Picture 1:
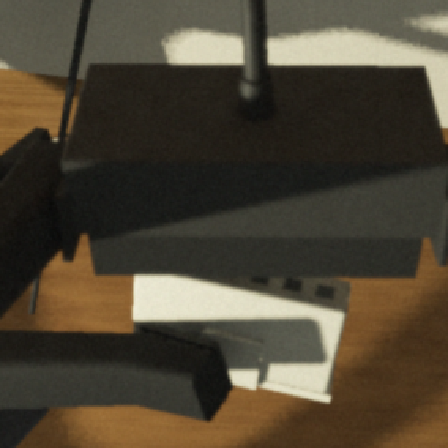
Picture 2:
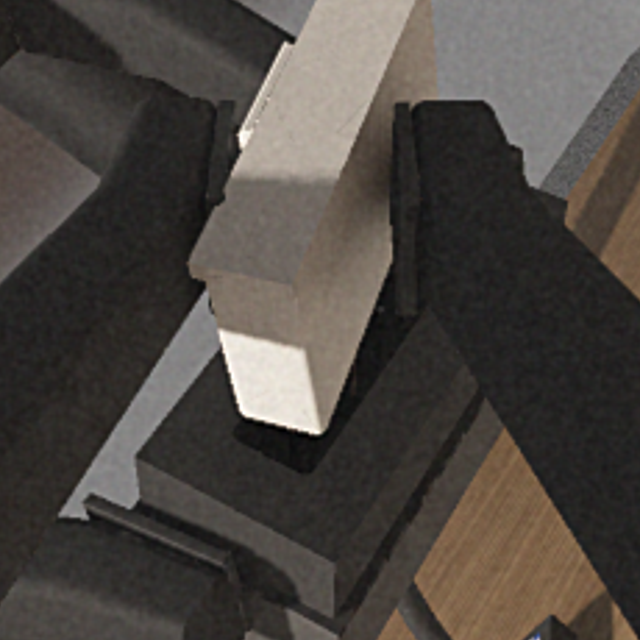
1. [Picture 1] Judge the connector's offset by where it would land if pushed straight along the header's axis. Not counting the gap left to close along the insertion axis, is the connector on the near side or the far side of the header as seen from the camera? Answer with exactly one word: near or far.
near
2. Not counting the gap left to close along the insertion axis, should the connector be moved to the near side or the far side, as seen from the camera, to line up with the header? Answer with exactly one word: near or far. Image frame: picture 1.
far
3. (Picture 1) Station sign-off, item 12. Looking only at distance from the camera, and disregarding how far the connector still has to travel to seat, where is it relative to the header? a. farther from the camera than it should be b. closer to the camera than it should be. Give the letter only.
b
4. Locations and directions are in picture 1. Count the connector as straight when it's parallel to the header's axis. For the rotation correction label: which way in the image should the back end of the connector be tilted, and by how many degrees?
Right, 6°
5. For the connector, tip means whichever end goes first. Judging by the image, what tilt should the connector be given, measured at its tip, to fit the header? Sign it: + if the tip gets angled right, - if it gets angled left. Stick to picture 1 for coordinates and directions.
-6°
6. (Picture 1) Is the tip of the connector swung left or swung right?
It's swung right.
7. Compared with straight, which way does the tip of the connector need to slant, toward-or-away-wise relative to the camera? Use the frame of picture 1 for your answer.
Toward the camera
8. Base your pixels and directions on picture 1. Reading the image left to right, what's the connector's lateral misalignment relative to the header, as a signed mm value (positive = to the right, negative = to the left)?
-2.0 mm
